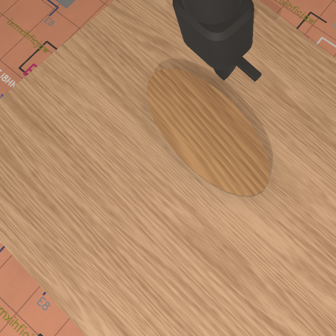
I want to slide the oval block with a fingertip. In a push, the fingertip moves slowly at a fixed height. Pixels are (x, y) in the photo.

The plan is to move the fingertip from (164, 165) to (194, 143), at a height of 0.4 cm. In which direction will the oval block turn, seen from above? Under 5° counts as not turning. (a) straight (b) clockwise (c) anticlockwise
a
